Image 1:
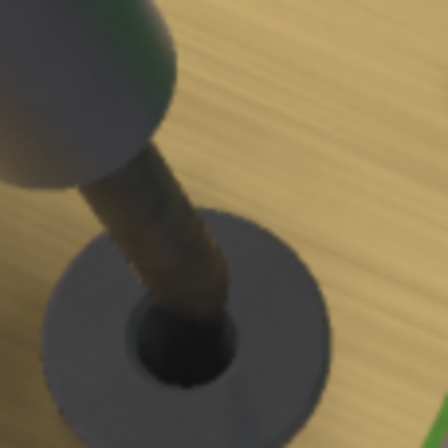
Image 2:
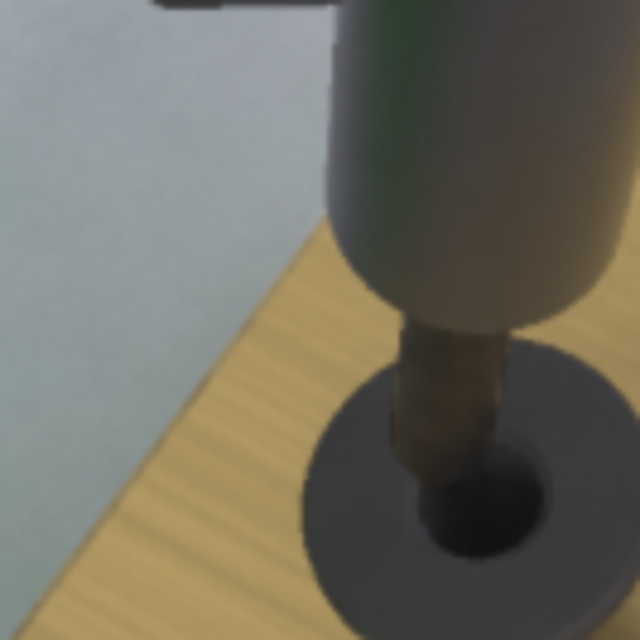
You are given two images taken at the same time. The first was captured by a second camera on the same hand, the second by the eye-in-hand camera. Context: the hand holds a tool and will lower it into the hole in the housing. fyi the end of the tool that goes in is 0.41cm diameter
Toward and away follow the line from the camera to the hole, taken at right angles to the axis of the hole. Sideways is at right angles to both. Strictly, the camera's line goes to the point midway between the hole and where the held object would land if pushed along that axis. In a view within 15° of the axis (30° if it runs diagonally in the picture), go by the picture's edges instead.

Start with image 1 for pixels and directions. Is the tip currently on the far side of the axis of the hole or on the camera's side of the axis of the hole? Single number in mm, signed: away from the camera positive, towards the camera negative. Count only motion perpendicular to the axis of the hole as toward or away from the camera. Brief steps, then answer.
Image 1: tip at (218, 323), hole at (186, 336)
Image 2: tip at (433, 486), hole at (478, 495)
Let g be the gap along the axis, d the offset away from image 1's camera, and s the offset to the right in image 1
s ≈ 1.7 mm
In image 1 it looks 0.6 mm out along the axis: 0.36 g + 0.93 d - 0.01 s = 0.6
In image 2 it looks 1.1 mm out along the axis: 0.41 g - 0.79 d + 0.46 s = 1.1
Solving: g = 1.2 mm, d = 0.2 mm
=> 0.2
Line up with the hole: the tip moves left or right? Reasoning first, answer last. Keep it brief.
Tip at (218, 323), hole at (186, 336)
Gap along the axis ≈ 1.3 mm
Pushed straight in, it lands at (218, 332)
Its miss has a component of 31.9 px right
Scale that way ≈ 19.28 px/mm
Offset = 31.9 / 19.28 = 1.7 mm
=> Left
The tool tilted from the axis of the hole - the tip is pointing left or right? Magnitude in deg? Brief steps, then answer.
Tip at (218, 323)
30 mm back along its center line: (53, 70)
If it were straight, that would be at (218, 61)
The difference has a component of 165.4 px left
At about 23.69 px/mm, that's 165.4 / 23.69 = 7.0 mm
Its top leans asin(7.0 / 30) = 13° that way, so its tip points right
=> Right, 13°
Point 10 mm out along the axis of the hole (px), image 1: (184, 261)
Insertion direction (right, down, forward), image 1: [-0.02, 0.37, 0.93]
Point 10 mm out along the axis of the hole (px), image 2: (434, 401)
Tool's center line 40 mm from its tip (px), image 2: (499, 51)
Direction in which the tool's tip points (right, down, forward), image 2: [-0.25, 0.34, 0.91]
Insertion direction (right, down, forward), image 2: [-0.02, 0.37, 0.93]
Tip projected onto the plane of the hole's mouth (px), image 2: (438, 497)
